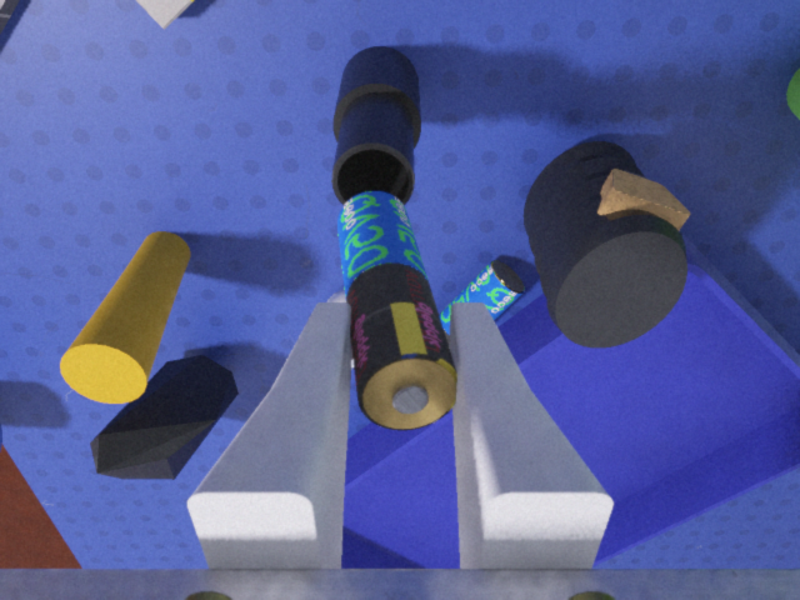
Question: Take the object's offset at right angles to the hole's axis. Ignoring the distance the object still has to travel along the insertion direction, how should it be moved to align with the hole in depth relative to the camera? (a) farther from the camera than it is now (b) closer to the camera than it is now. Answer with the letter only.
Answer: b

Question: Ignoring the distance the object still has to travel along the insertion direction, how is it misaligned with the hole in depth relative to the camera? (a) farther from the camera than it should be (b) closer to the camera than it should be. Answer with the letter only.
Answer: a

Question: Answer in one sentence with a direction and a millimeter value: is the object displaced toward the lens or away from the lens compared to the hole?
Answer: It is displaced 4.5 mm away from the lens.

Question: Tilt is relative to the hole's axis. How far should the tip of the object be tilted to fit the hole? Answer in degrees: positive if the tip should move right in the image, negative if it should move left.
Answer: +8°

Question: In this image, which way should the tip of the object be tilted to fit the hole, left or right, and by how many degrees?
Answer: Right, 8 degrees

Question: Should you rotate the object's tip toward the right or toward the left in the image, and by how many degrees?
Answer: Toward the right, 8°

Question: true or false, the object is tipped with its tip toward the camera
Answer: false

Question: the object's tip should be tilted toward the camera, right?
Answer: yes

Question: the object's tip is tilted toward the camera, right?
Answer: no
